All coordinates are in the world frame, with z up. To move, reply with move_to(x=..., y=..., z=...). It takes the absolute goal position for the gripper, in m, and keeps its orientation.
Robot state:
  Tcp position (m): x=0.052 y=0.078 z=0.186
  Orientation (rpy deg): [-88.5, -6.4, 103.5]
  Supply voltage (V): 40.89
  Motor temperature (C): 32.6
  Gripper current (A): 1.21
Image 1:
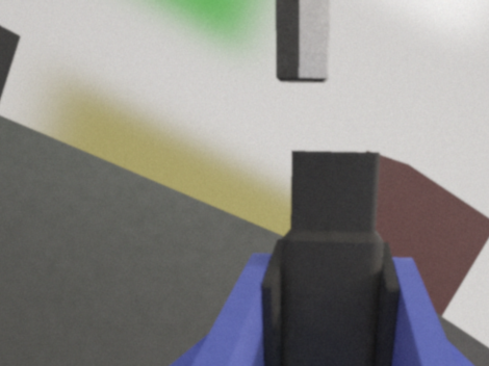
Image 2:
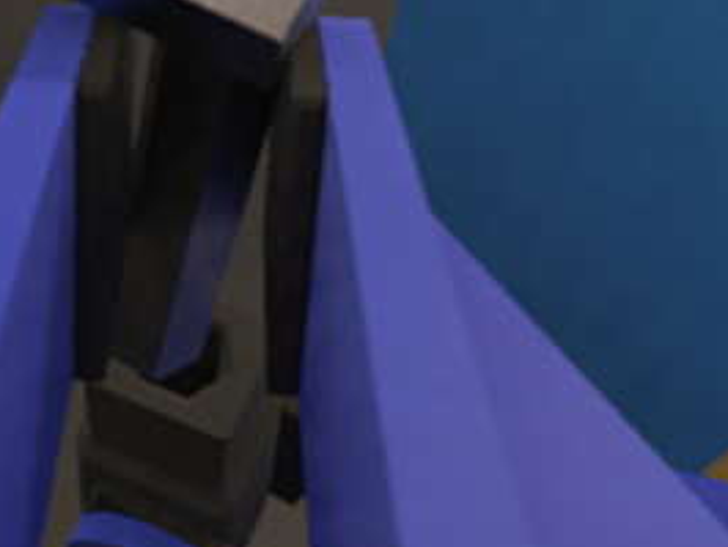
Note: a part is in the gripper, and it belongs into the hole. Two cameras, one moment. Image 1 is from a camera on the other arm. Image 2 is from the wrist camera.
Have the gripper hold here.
move_to(x=0.052, y=0.078, z=0.186)
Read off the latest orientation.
[-88.5, -6.4, 103.5]
